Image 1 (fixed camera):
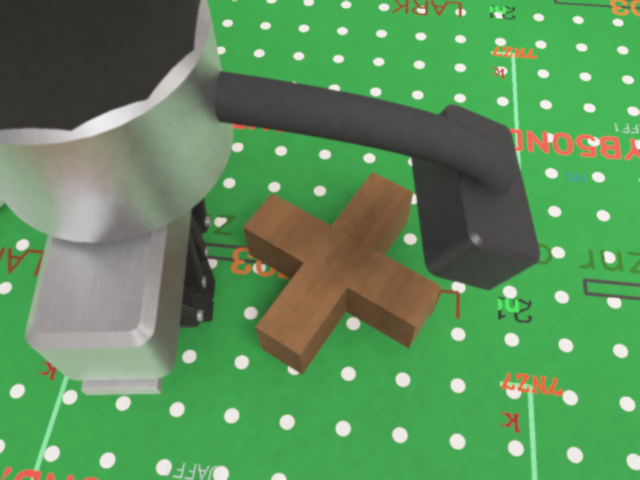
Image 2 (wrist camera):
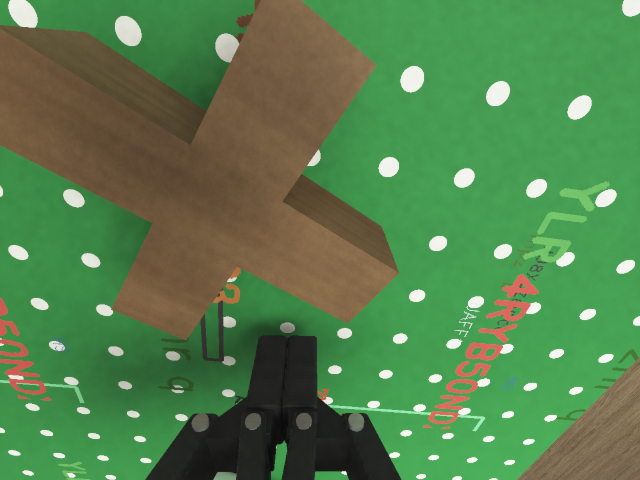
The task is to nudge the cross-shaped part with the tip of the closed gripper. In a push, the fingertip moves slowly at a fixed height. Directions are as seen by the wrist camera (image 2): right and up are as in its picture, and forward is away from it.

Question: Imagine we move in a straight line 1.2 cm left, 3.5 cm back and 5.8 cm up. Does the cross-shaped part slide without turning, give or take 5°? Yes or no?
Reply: Yes

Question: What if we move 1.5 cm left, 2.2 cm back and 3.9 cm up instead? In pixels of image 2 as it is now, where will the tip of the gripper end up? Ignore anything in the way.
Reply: (237, 261)
